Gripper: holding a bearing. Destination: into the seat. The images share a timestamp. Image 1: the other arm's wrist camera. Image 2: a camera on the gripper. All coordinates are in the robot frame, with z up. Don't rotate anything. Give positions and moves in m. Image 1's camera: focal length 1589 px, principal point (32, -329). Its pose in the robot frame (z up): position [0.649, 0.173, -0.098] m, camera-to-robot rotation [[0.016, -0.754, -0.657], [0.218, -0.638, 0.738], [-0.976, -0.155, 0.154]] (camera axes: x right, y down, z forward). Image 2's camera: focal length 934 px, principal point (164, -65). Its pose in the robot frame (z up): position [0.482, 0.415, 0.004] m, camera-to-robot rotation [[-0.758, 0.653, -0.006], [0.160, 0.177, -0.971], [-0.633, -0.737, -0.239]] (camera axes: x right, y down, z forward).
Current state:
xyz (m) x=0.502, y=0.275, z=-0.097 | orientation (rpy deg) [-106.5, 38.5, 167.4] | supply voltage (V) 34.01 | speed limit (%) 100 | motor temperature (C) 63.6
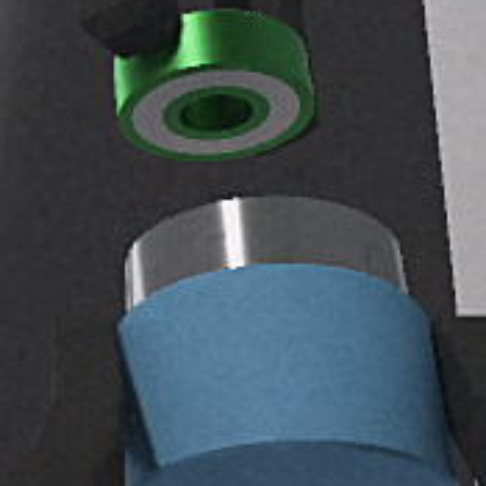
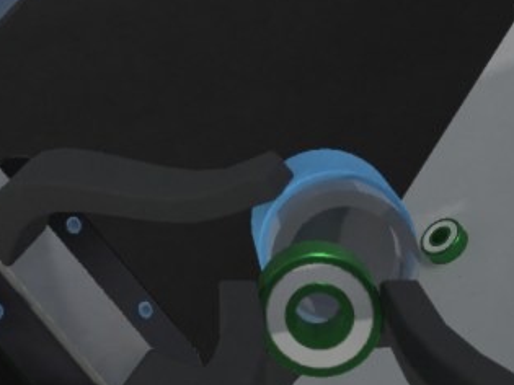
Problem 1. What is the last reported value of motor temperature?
63.6 C
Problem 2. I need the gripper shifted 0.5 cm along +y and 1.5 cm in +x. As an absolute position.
x=0.517, y=0.280, z=-0.097
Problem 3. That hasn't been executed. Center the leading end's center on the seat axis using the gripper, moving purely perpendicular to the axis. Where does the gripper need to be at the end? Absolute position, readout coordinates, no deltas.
x=0.495, y=0.276, z=-0.101
